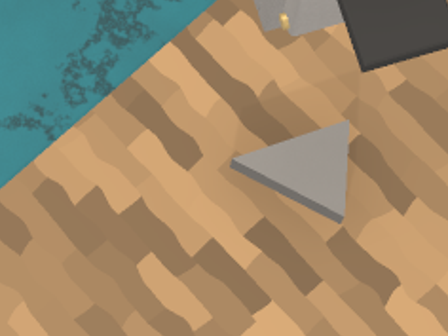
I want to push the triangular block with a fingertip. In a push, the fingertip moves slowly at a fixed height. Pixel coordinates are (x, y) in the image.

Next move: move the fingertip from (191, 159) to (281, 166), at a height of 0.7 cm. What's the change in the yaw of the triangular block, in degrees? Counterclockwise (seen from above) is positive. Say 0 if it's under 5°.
0
